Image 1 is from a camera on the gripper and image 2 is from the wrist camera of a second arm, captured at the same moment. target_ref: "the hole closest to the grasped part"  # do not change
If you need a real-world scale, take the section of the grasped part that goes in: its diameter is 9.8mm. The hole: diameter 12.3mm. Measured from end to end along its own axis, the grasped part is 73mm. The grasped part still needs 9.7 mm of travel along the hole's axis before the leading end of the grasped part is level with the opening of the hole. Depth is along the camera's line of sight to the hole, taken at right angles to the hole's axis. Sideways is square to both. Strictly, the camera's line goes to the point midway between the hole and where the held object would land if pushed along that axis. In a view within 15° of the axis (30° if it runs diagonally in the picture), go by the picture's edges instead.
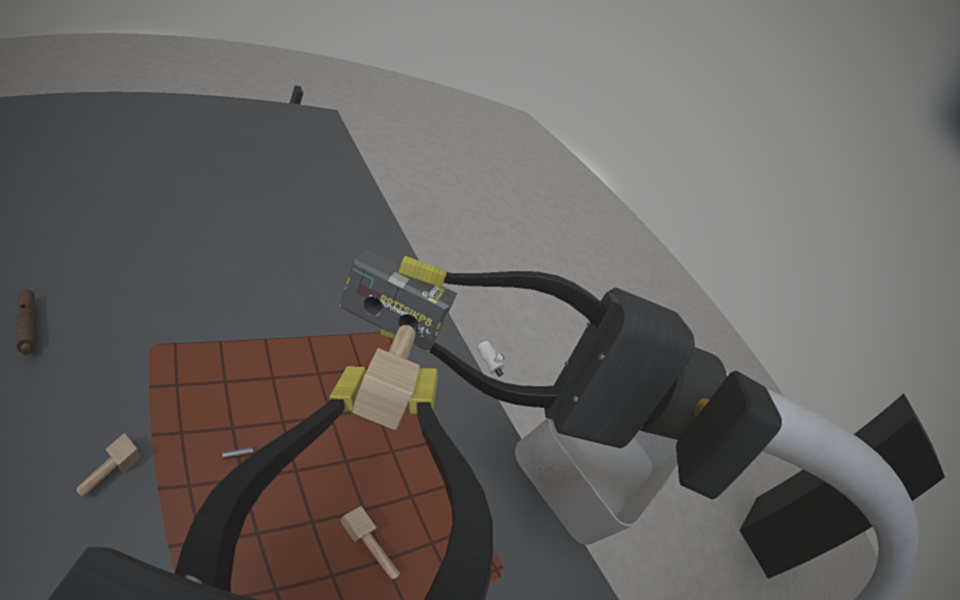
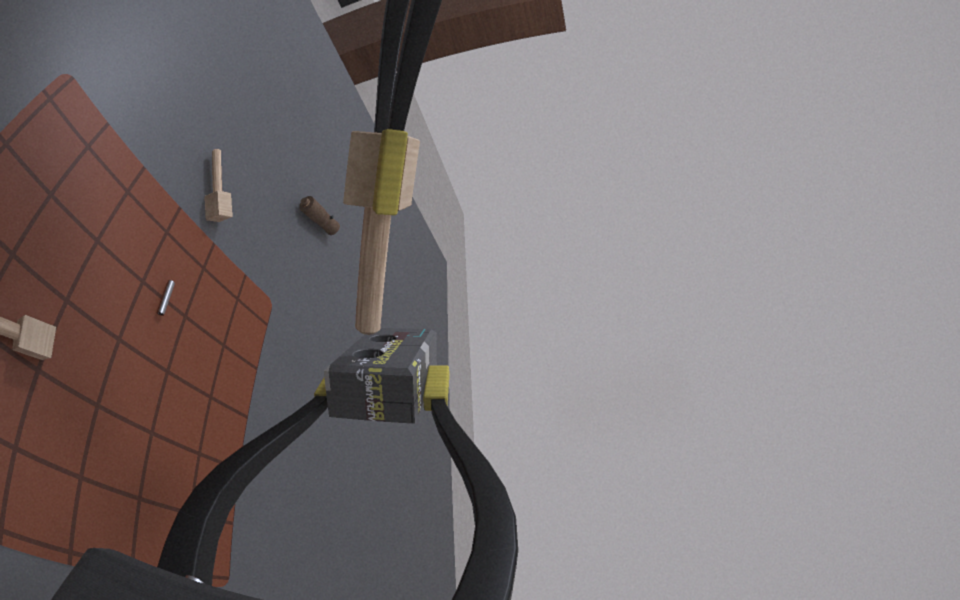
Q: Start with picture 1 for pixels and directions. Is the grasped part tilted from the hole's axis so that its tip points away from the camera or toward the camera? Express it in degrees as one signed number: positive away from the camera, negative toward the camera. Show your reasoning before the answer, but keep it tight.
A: Tip at [406, 332]
50 mm back along its center line: [390, 375]
If it were straight, that would be at [371, 382]
The difference has a component of 15.0 px toward the camera
At about 1.68 px/mm, that's 15.0 / 1.68 = 8.9 mm
Its tail end leans asin(8.9 / 50) = 10° that way, so its tip points away from the camera
Answer: 10
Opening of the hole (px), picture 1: [408, 324]
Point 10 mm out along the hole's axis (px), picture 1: [402, 332]
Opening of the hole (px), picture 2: [368, 353]
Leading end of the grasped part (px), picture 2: [367, 331]
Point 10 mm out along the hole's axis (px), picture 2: [367, 328]
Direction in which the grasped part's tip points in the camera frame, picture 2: [-0.15, 0.94, 0.30]
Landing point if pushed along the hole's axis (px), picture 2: [368, 355]
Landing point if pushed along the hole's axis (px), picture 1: [412, 324]
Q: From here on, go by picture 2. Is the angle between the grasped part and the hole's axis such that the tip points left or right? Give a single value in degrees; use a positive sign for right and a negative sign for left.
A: -6
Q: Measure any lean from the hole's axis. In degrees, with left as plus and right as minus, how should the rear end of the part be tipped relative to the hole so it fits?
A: +6°
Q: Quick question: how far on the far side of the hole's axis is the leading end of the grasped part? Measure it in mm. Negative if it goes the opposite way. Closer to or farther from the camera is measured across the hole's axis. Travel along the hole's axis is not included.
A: -2.5
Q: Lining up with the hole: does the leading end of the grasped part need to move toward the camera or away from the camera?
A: Away
